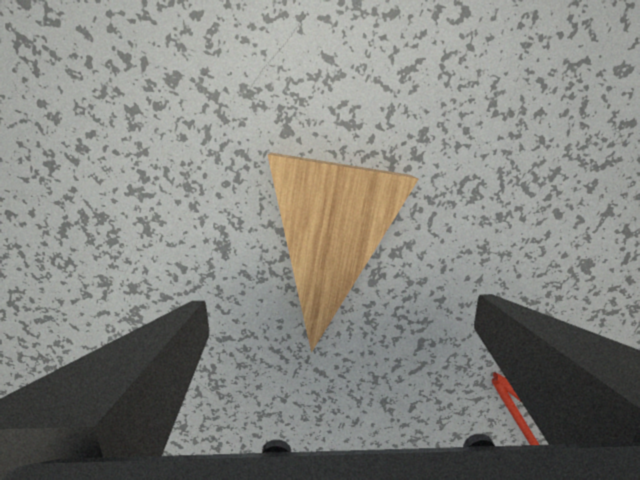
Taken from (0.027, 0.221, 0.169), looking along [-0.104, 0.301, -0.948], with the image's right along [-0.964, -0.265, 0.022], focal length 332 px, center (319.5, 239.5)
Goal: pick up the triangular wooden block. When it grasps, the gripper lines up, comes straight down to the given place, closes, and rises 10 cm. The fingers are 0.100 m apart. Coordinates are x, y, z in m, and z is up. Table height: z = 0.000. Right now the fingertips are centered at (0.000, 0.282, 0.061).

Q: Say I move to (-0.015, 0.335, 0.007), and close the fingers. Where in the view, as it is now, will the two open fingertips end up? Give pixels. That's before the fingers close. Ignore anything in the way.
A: (245, 351) and (418, 347)

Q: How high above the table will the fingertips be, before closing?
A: 0.007 m

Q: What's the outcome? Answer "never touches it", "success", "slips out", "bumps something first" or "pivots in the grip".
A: success

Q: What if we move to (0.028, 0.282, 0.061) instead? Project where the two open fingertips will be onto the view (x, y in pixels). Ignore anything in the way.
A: (128, 299) and (403, 293)

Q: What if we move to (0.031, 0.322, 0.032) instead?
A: (147, 342) and (355, 337)

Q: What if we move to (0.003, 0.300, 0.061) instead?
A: (192, 356) and (449, 350)
